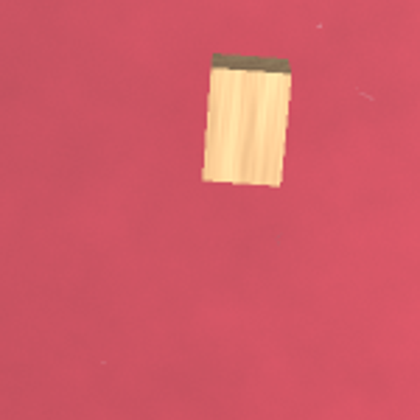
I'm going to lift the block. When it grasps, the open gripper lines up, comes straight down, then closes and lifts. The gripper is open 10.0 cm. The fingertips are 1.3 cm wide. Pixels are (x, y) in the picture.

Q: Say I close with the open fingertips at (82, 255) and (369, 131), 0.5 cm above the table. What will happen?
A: A finger catches its edge, and pushes it aside.
